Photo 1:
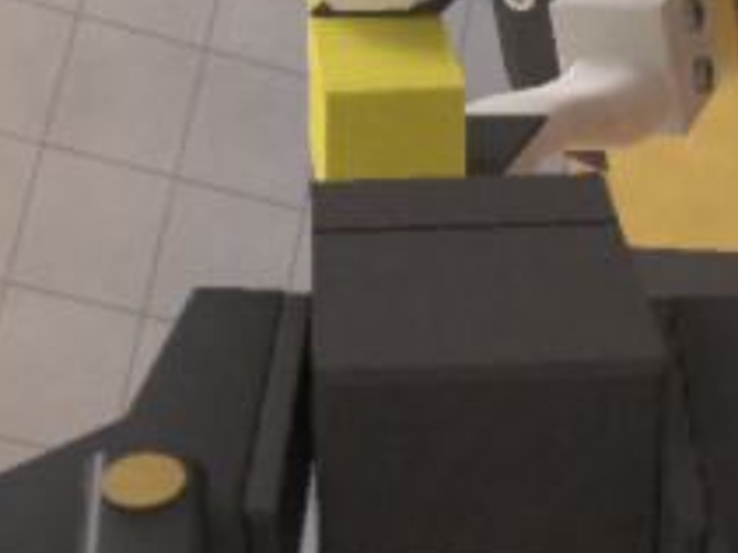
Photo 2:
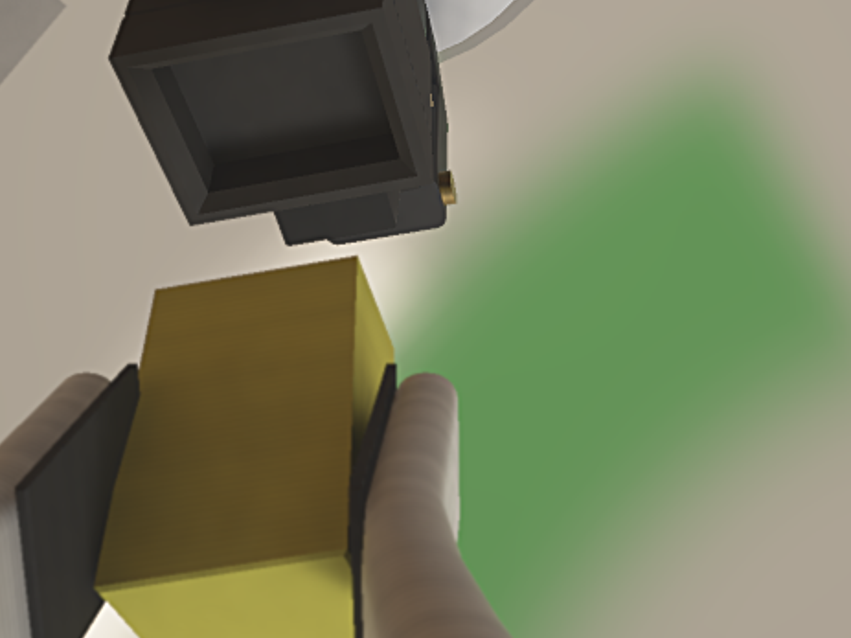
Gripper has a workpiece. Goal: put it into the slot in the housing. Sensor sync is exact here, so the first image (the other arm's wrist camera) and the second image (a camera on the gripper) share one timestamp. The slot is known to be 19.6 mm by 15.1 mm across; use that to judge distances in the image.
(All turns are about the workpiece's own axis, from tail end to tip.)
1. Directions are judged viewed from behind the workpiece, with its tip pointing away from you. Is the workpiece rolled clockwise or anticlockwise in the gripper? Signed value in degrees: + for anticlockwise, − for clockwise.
10
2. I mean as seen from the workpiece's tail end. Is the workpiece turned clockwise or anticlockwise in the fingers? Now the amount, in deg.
10 deg anticlockwise
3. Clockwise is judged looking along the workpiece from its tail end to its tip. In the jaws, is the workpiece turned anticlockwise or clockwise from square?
Anticlockwise
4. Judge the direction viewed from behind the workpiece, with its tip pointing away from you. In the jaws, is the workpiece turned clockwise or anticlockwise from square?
Anticlockwise
